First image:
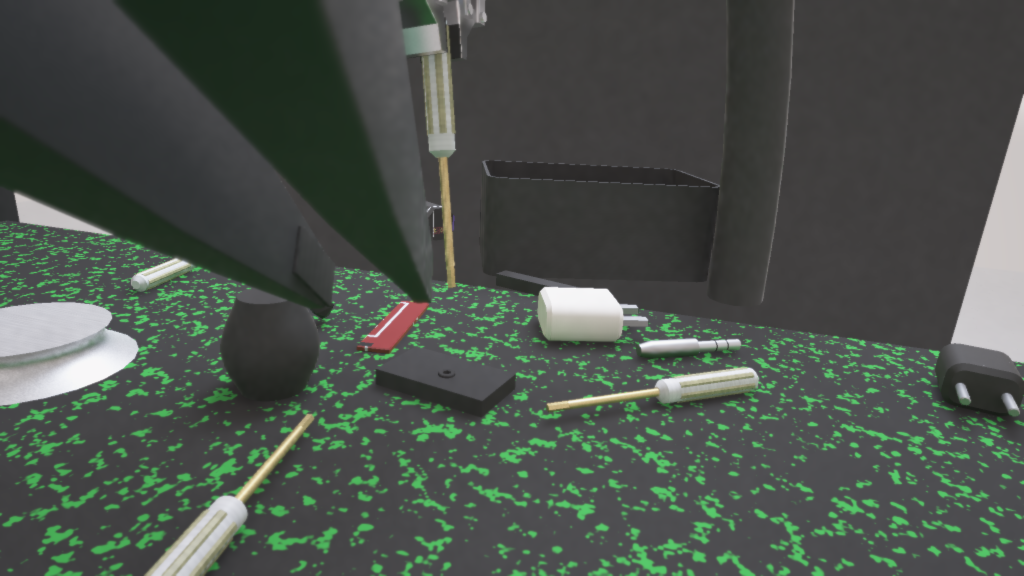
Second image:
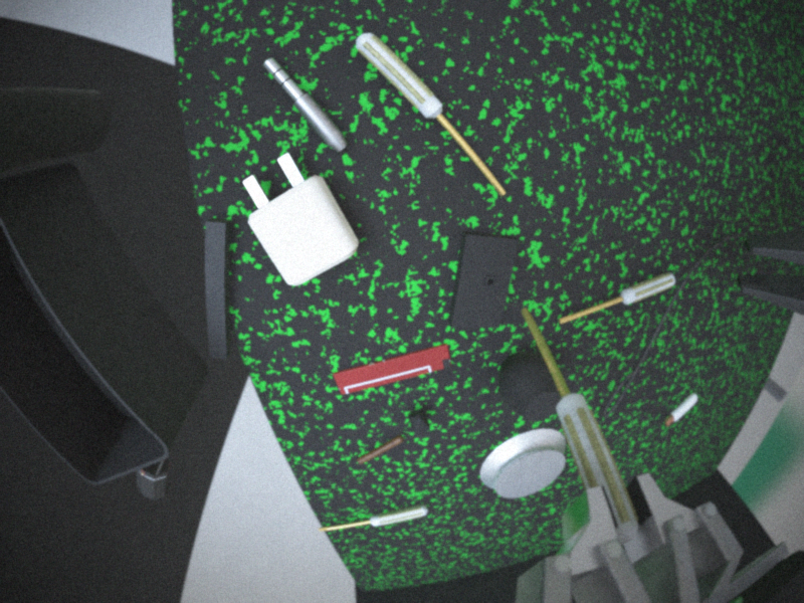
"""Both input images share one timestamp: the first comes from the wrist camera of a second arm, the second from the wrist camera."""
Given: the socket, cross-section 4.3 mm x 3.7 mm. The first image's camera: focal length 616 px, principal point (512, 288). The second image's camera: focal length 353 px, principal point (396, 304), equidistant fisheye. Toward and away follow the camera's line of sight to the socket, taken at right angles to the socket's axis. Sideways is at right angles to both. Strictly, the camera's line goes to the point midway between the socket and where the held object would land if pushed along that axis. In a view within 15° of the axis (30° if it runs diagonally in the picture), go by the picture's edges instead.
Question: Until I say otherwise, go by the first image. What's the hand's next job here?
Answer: Swing the grasped screwdriver's back end 5° to the right and 9° toward the viewer, pivoting on its tip. Twist it 6° clockwise, as seen from its back end. Move the grasped screwdriver 1.3 mm to the left and 2.8 mm away from the viewer. Then slide it straight in.
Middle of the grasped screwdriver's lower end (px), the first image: (451, 287)
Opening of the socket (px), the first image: (446, 372)
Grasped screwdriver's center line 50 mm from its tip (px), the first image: (444, 177)
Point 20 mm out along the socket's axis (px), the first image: (447, 333)
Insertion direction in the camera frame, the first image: [-0.06, 0.95, 0.30]
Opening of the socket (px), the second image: (490, 282)
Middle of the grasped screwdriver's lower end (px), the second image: (524, 310)
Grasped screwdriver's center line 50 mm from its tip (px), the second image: (560, 382)
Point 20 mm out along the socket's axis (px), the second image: (502, 295)
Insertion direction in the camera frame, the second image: [-0.11, -0.43, 0.90]
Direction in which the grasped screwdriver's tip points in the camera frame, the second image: [-0.02, -0.56, 0.83]
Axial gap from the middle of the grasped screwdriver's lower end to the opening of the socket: 44.3 mm
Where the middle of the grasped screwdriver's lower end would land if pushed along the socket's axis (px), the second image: (494, 278)
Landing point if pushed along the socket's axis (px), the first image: (449, 374)
